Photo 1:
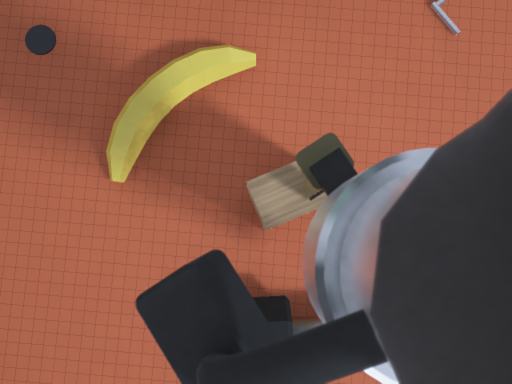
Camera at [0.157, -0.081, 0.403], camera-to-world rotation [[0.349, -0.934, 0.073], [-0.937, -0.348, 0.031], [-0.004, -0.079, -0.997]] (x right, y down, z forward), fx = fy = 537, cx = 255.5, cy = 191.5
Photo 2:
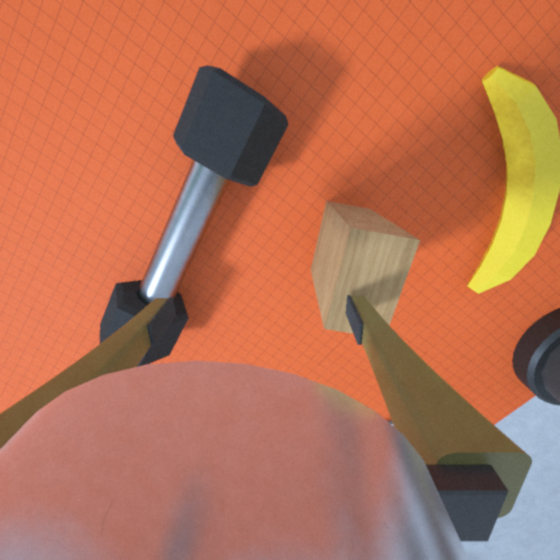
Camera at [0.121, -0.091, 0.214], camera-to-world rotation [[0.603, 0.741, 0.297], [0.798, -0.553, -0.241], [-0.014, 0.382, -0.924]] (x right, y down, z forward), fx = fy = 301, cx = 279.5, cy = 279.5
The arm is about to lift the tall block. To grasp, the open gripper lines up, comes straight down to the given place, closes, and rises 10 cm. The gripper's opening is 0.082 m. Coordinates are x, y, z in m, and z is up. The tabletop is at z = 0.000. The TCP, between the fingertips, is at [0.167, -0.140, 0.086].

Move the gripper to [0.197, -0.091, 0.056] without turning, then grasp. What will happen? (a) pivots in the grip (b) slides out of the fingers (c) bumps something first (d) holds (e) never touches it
d
